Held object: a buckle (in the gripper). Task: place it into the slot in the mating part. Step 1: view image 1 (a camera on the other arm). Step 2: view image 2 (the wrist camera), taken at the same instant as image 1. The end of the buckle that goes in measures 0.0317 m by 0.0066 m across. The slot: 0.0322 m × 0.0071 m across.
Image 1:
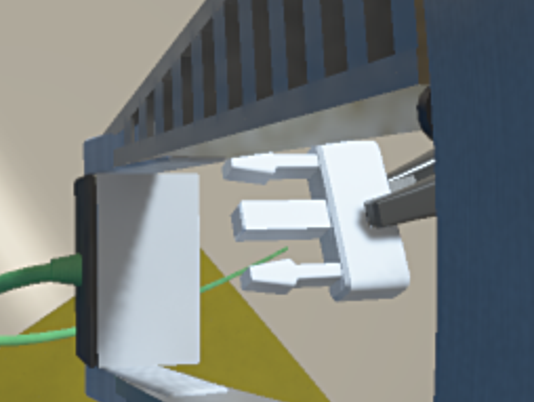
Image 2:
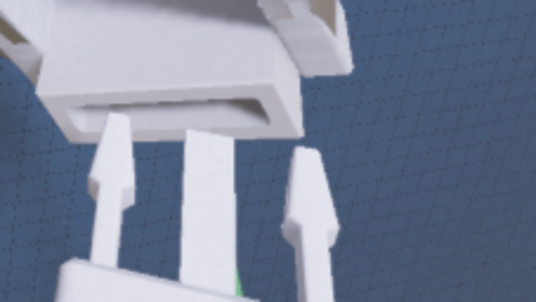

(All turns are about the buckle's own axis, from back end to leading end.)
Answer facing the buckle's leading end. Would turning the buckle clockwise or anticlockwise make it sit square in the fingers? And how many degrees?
clockwise, 27°
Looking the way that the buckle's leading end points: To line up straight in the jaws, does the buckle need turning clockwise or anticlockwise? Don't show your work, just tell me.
anticlockwise
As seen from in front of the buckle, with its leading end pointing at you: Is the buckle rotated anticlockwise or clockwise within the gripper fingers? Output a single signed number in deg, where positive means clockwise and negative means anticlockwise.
-27
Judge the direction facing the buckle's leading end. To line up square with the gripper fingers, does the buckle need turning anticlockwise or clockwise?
clockwise
